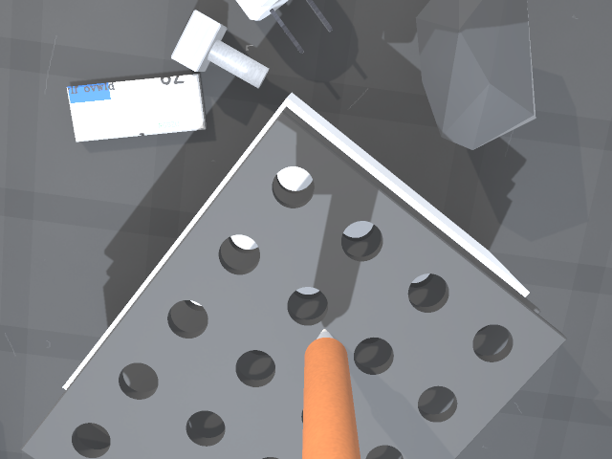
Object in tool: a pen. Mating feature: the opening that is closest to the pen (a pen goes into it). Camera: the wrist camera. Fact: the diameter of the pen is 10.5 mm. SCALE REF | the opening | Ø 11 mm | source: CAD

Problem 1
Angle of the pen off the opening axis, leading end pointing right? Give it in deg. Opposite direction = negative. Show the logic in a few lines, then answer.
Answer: Leading end at [324, 330]
50 mm back along its center line: [329, 424]
If it were straight, that would be at [329, 424]
The difference has a component of 0.0 px left
At about 5.09 px/mm, that's 0.0 / 5.09 = 0.0 mm
Its rear end leans asin(0.0 / 50) = 0° that way
Final answer: 0
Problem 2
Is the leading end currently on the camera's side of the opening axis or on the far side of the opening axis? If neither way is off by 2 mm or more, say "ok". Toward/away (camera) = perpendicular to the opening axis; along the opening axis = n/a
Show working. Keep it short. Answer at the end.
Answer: Leading end at [324, 330], opening at [307, 306]
Gap along the axis ≈ 1.8 mm
Pushed straight in, it lands at [324, 328]
Its miss has a component of 22.2 px away from the camera
Scale that way ≈ 3.51 px/mm
Offset = 22.2 / 3.51 = 6.3 mm
Final answer: Far side
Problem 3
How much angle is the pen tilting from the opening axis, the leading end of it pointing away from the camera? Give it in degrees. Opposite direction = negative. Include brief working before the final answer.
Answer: Leading end at [324, 330]
50 mm back along its center line: [329, 424]
If it were straight, that would be at [329, 424]
The difference has a component of 0.0 px towards the camera
At about 4.64 px/mm, that's 0.0 / 4.64 = 0.0 mm
Its rear end leans asin(0.0 / 50) = 0° that way
Final answer: 0
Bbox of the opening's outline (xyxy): [287, 286, 328, 325]
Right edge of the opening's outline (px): [328, 306]
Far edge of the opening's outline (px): [308, 325]
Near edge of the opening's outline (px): [307, 286]
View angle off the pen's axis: 21°
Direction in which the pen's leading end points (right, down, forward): [0.00, -0.22, 0.98]
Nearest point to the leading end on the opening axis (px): [307, 308]
